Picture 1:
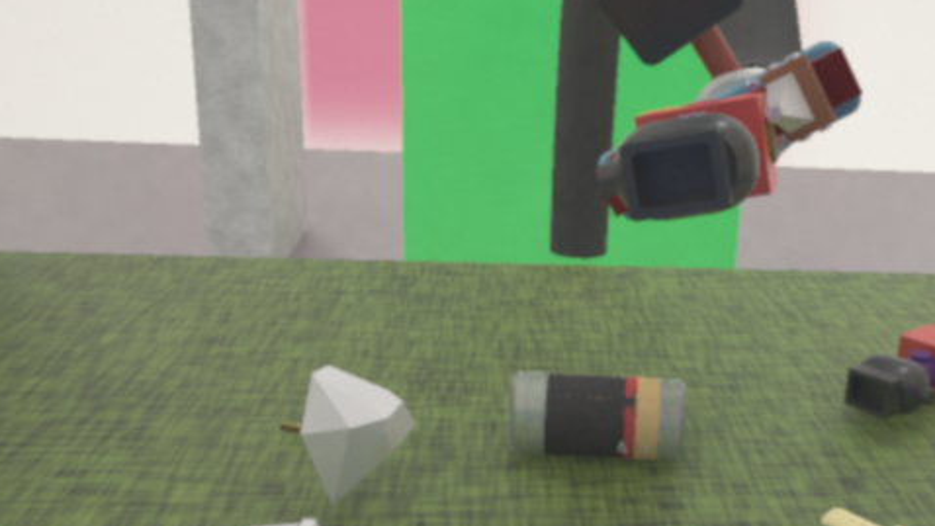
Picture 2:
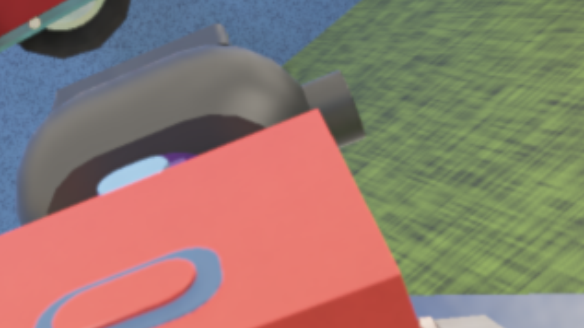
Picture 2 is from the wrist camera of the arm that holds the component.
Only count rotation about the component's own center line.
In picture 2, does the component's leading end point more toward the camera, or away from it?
away
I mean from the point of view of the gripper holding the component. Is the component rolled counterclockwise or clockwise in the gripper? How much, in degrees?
counterclockwise, 18°
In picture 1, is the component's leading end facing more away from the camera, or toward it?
toward
